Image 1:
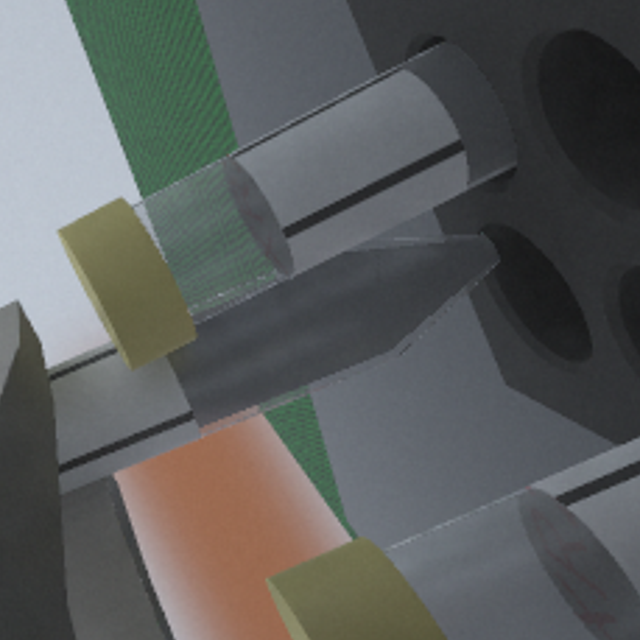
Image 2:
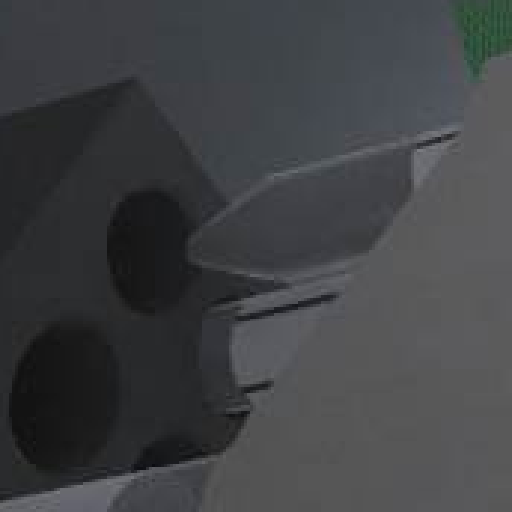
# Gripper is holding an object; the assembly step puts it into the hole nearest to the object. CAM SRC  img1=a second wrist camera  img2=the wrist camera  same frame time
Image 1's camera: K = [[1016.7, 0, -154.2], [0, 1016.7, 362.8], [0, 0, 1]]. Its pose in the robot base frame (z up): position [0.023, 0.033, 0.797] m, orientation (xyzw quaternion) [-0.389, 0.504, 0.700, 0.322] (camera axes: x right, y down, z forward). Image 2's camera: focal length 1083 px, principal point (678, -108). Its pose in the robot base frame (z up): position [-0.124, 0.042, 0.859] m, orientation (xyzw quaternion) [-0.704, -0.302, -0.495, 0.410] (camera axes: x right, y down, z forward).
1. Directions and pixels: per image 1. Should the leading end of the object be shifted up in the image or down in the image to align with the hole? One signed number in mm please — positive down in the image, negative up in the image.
7.1
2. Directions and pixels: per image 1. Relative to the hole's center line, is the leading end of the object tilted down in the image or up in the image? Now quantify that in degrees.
3 degrees down
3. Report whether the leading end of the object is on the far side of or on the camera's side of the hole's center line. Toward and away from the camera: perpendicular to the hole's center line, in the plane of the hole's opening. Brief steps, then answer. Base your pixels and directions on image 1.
Image 1: leading end at (489, 249), hole at (530, 297)
Image 2: leading end at (193, 250), hole at (157, 249)
Let g be the gap along the axis, d the offset away from image 1's camera, and s the offset downward in image 1
s ≈ -7.1 mm
In image 1 it looks 0.8 mm out along the axis: 0.94 g + 0.35 d + 0.01 s = 0.8
In image 2 it looks 1.5 mm across the axis (down is positive): -0.89 d - 0.45 s = 1.5
Solving: g = 0.2 mm, d = 1.9 mm
Answer: Far side
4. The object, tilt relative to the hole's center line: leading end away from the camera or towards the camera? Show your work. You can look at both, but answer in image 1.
If it were straight, the object would be seen about 70° from end-on
It's seen about 72° from end-on
Its rear end leans 72 - 70 = 2° away from the camera, so its leading end points towards the camera
Answer: Towards
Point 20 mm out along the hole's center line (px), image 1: (364, 375)
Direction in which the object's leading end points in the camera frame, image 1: [0.88, -0.41, -0.24]
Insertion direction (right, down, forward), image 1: [0.87, -0.46, -0.19]
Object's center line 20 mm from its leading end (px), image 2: (315, 218)
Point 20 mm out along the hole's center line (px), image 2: (279, 217)
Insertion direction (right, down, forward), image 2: [-0.94, 0.28, 0.17]
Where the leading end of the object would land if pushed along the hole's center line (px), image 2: (192, 251)
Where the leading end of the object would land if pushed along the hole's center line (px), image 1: (491, 248)
